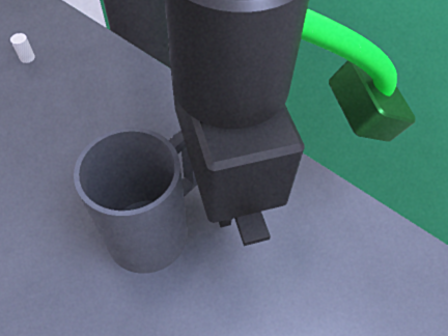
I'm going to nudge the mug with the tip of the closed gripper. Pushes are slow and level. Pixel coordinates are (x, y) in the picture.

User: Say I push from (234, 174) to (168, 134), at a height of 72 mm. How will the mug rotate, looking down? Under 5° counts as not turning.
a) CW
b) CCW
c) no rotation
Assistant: b
